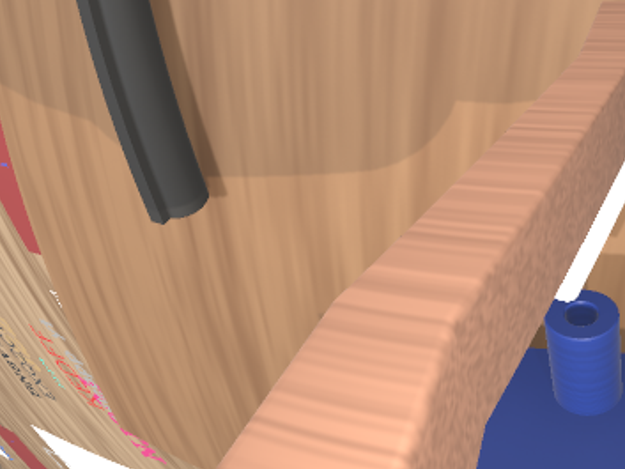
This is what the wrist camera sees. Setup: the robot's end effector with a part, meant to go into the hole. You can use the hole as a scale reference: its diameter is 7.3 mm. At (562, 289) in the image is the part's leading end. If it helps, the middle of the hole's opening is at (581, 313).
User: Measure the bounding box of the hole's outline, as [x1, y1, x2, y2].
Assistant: [564, 302, 598, 324]

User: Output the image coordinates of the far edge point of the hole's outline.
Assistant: (580, 302)

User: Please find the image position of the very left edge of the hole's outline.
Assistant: (564, 314)

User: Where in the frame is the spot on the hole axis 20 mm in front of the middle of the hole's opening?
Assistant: (576, 249)

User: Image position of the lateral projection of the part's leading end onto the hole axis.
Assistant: (579, 288)

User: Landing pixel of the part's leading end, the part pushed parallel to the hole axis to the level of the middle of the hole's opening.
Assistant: (565, 314)

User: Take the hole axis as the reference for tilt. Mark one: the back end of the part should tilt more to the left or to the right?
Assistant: left

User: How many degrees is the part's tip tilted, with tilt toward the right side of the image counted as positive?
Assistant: -21°

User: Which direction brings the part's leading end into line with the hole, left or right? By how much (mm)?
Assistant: right, 4 mm

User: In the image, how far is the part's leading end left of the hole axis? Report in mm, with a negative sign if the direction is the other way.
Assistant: +4
